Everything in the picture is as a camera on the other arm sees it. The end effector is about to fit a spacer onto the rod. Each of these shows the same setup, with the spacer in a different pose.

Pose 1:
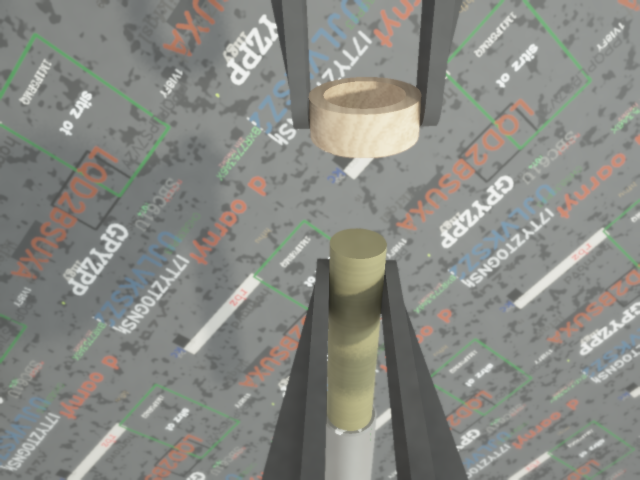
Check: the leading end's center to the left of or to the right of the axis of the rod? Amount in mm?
0.0 mm

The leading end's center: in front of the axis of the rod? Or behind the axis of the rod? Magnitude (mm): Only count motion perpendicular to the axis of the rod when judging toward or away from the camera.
2.0 mm behind
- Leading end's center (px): x=363, y=135
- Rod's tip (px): x=358, y=242

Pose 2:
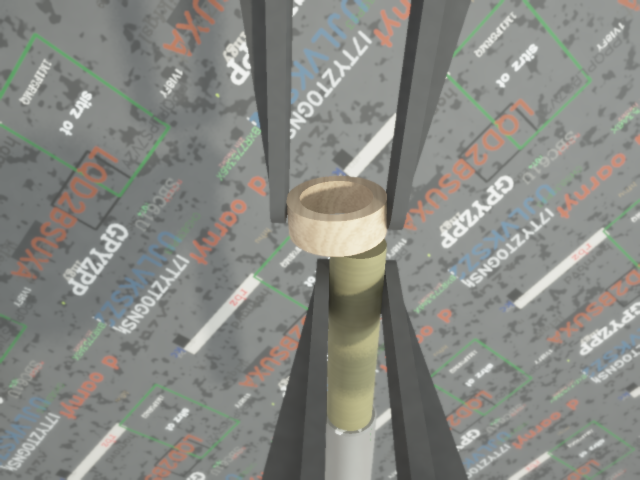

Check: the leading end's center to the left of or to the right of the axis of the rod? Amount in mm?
5.3 mm left

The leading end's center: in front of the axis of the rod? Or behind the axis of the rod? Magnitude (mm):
0.2 mm behind
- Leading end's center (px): x=337, y=230
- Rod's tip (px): x=358, y=242

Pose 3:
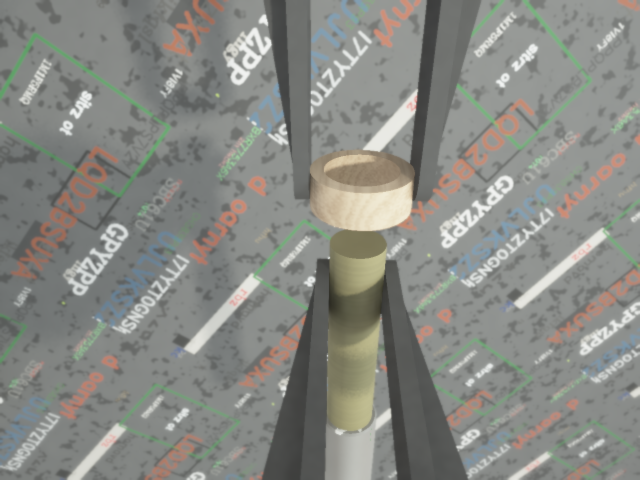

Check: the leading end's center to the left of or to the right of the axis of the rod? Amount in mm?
0.0 mm

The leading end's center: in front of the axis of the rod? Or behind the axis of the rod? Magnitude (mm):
0.0 mm
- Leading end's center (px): x=360, y=205
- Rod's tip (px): x=358, y=242

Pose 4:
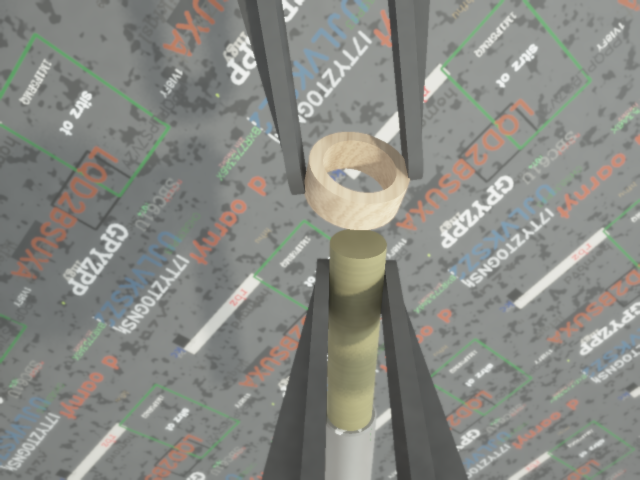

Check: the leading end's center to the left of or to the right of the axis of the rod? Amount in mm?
2.3 mm left

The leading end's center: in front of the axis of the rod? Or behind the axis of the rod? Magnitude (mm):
5.1 mm behind
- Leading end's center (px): x=351, y=193
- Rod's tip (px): x=358, y=242

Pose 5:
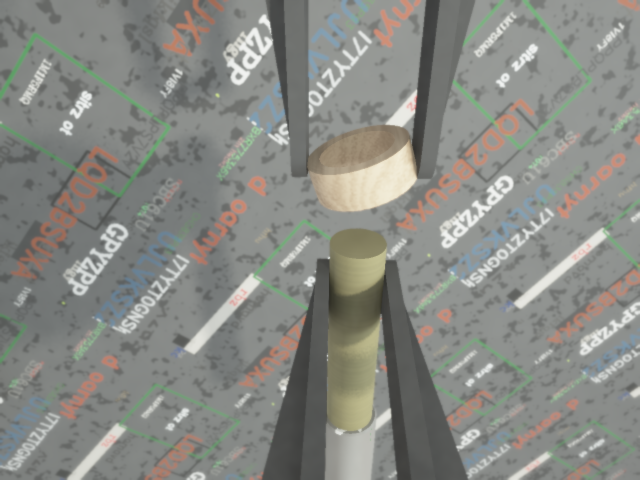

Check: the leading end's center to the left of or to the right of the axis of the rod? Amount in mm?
1.4 mm right

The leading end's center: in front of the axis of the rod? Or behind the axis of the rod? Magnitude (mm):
0.8 mm behind
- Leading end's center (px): x=367, y=184
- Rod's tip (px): x=358, y=242

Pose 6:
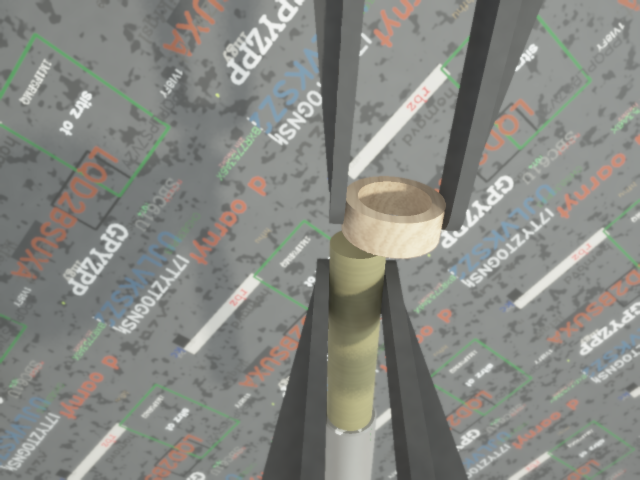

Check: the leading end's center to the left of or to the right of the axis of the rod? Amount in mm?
7.7 mm right

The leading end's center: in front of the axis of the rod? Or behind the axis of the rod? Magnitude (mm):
1.3 mm behind
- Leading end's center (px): x=389, y=231
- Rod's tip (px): x=358, y=242

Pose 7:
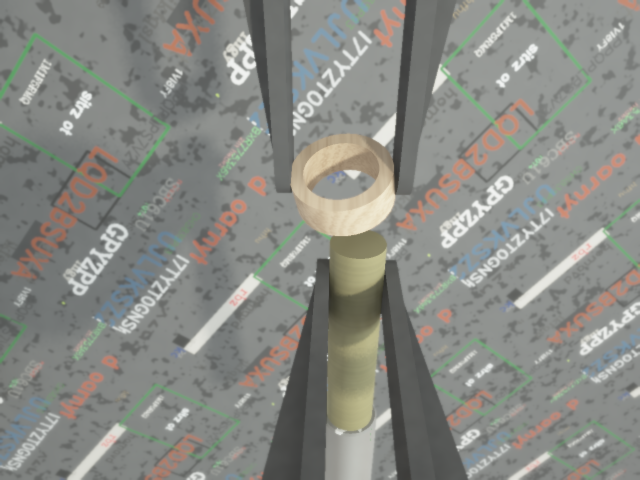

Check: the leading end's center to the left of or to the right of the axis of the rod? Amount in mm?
3.7 mm left

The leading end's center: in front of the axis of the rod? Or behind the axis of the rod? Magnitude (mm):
3.0 mm behind
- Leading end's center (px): x=345, y=196
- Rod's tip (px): x=358, y=242
